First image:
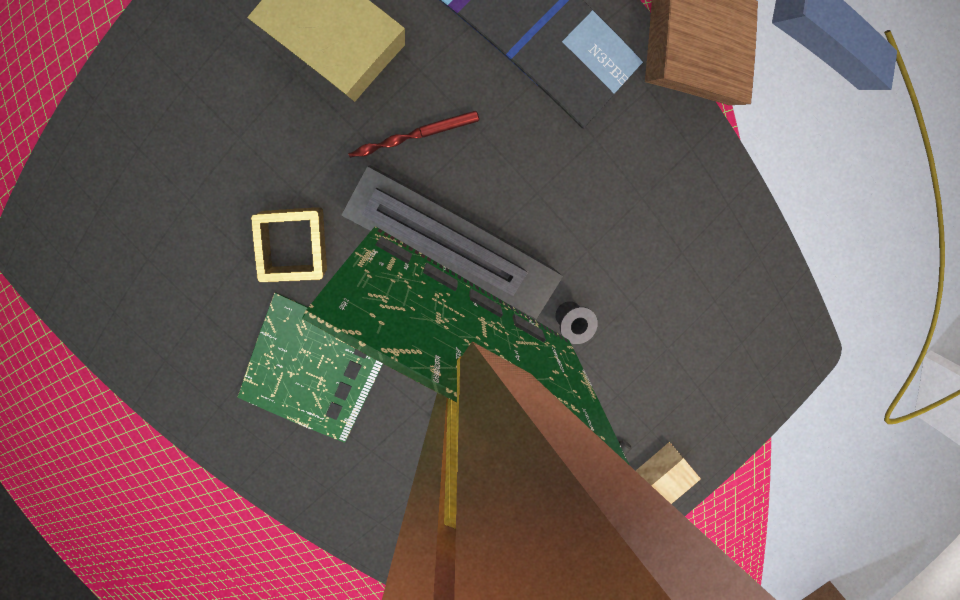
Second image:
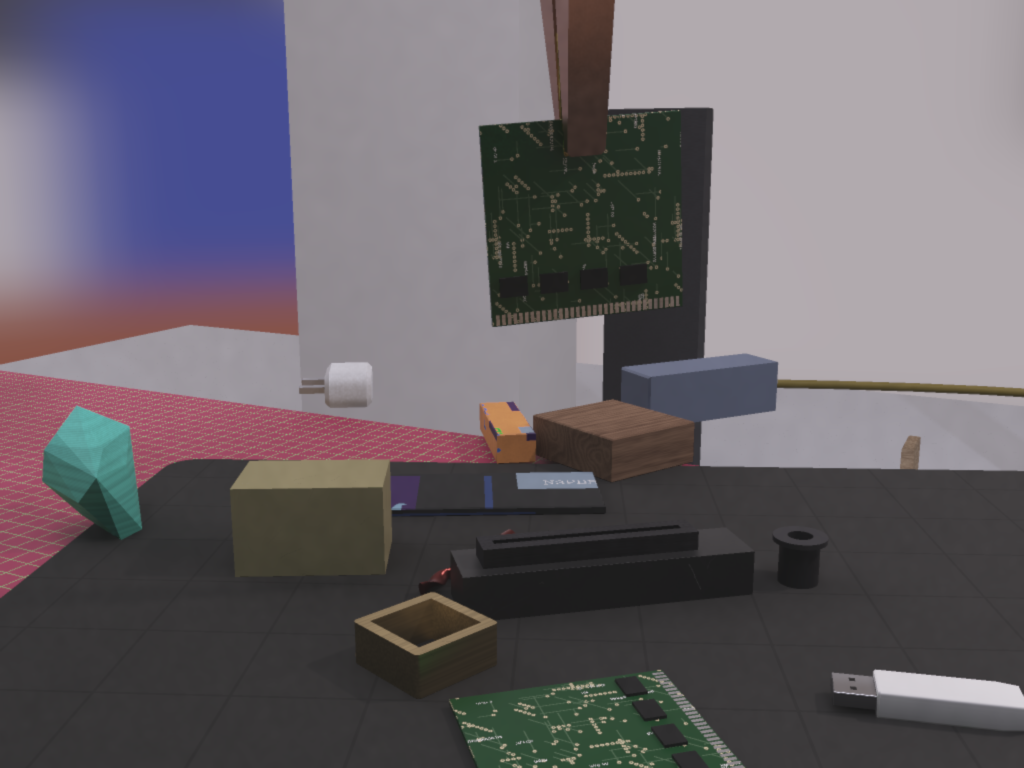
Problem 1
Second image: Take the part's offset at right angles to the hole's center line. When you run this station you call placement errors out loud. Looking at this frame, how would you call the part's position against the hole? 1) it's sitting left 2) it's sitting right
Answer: 1
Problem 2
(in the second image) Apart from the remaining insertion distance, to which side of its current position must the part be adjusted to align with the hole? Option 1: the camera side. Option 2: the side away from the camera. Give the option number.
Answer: 1
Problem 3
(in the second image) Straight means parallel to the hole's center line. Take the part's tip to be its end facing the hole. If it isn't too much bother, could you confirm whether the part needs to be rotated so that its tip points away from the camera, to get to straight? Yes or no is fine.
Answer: No
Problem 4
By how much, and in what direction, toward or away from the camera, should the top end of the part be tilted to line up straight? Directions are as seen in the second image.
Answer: 6° away from the camera
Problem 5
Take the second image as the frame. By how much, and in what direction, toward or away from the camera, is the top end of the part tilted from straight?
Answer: 6° toward the camera
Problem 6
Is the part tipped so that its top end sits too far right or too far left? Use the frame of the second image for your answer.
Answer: left
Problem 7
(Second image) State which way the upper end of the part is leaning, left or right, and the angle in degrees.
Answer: Left, 3 degrees
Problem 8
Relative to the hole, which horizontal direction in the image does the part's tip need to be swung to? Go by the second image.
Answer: Left
